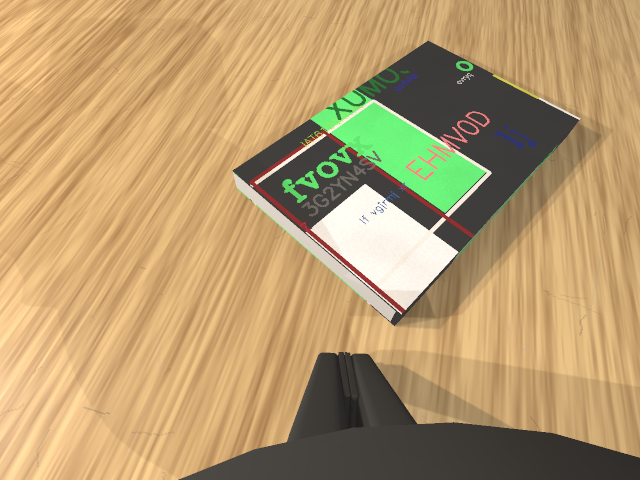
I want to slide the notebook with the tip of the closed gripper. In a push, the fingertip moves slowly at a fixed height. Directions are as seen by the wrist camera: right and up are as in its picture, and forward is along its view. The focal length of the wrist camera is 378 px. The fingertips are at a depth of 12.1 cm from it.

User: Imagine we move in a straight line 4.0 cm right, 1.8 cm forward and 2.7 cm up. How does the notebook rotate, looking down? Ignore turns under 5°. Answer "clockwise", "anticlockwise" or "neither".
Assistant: anticlockwise

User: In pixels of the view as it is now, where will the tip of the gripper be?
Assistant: (450, 277)

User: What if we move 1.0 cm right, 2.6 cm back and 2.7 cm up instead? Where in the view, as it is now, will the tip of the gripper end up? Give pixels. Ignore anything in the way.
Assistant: (390, 295)
